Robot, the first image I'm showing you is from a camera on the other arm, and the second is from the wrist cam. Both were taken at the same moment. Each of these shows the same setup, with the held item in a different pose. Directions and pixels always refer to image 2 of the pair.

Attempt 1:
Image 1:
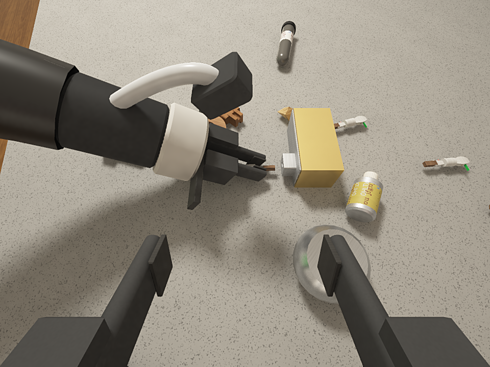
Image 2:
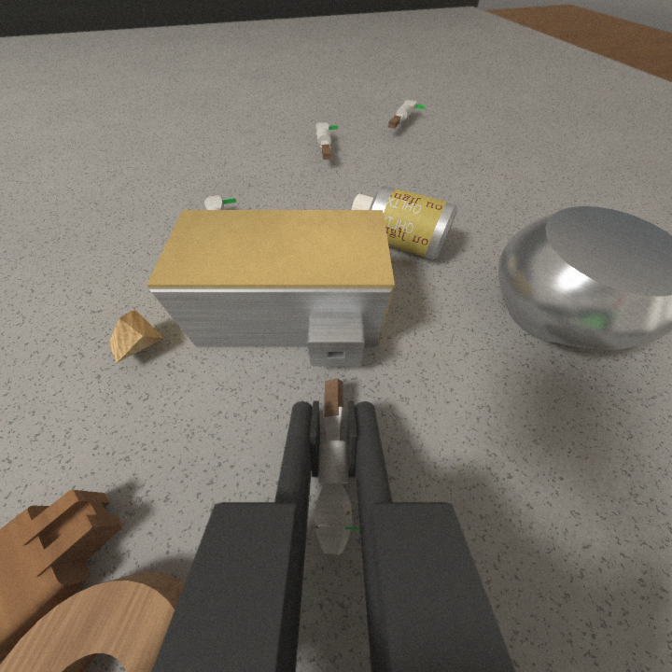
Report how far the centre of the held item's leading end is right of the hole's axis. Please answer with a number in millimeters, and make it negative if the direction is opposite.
-1
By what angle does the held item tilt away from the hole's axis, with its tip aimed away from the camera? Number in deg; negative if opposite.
-2.6
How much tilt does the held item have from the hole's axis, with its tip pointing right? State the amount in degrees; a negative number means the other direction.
+0.4
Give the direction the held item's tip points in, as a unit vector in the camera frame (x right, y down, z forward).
[0.01, -0.87, 0.50]

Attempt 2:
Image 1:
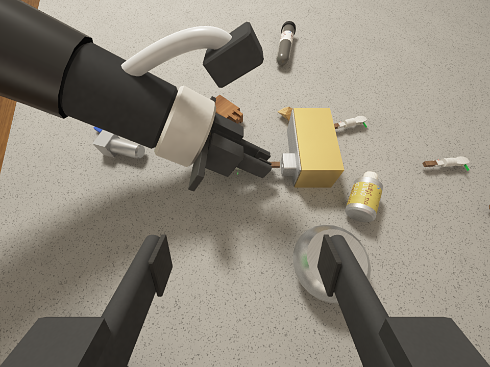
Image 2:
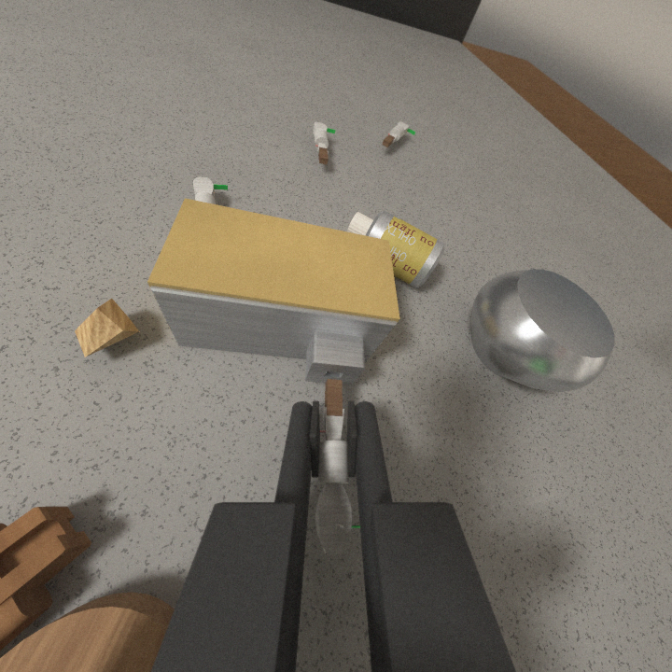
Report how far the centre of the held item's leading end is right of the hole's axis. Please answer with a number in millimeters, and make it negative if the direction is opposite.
0
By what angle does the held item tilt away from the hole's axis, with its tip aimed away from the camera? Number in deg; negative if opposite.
0.0
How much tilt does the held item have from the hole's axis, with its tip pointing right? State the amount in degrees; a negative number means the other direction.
-0.2
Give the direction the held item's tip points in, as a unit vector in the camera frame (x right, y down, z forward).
[0.00, -0.86, 0.51]

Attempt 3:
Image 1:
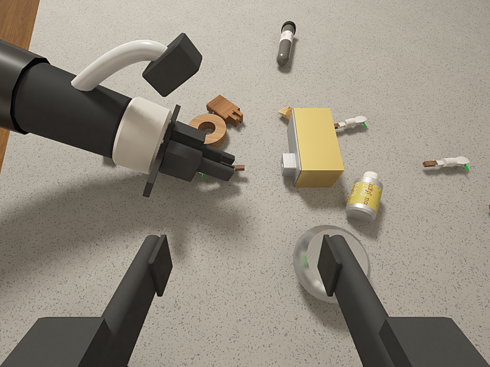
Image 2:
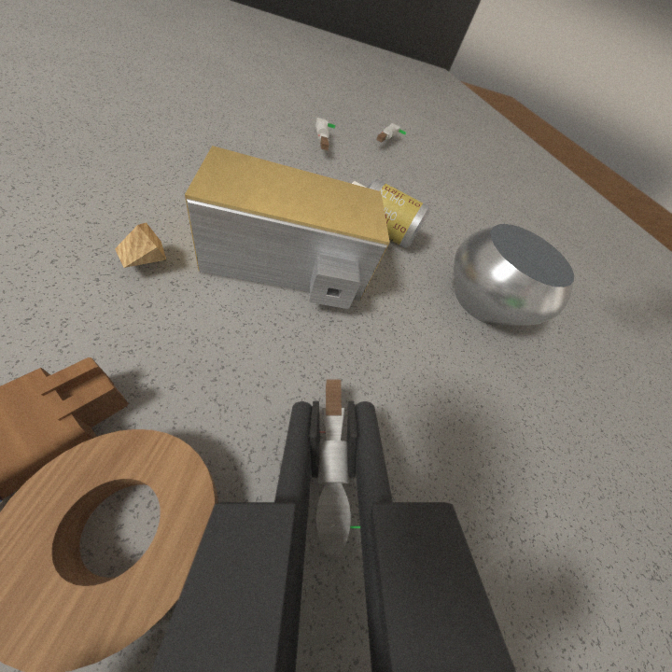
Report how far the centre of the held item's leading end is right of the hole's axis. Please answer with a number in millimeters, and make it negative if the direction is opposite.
0
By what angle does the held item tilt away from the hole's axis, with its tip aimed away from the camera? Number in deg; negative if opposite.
-3.8
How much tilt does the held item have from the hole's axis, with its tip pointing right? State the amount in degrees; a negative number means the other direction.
-0.2
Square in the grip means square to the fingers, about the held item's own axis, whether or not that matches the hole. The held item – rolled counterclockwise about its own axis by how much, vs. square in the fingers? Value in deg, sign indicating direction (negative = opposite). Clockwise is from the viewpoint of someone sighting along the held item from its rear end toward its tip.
0.0
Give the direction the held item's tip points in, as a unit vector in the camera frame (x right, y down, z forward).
[0.00, -0.86, 0.51]

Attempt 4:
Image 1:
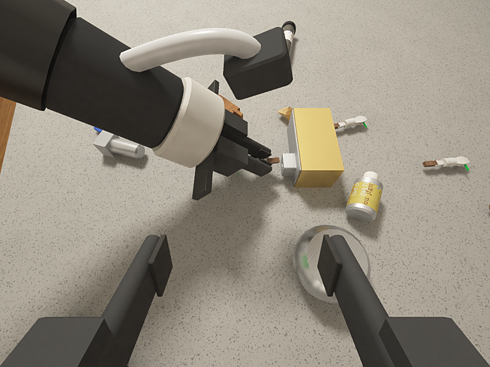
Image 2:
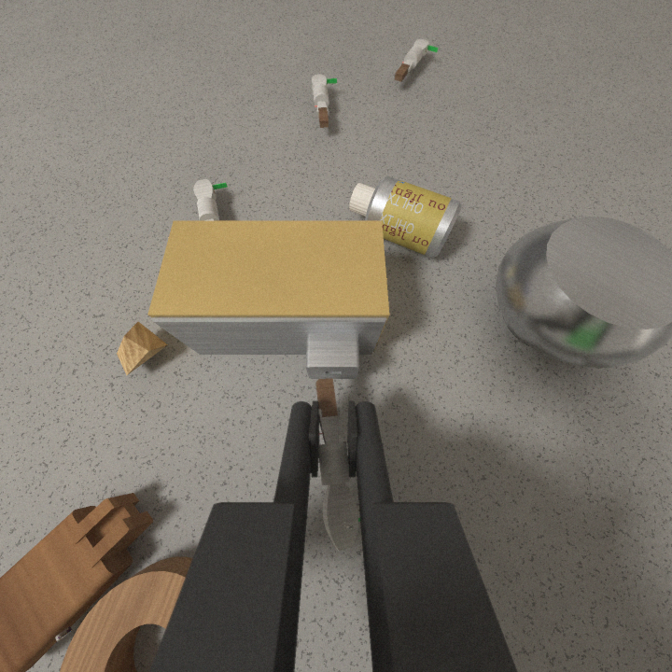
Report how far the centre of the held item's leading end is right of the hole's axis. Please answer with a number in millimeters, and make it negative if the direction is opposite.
-3
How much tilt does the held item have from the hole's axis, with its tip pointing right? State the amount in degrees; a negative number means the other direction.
-7.4
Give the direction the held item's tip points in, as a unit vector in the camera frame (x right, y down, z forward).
[-0.13, -0.92, 0.36]

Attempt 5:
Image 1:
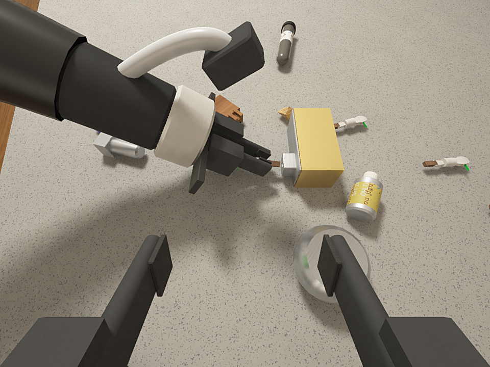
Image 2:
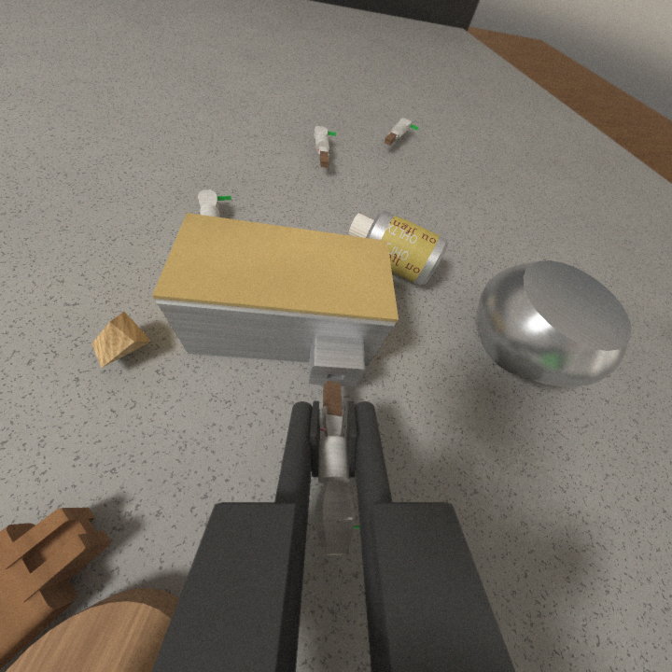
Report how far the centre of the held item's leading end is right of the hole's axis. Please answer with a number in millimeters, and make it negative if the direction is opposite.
-1
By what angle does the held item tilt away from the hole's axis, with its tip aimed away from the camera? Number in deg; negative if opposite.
+10.1
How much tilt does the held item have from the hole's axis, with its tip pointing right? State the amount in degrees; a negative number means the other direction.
-1.3
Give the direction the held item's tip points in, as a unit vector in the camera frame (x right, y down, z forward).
[-0.02, -0.76, 0.65]
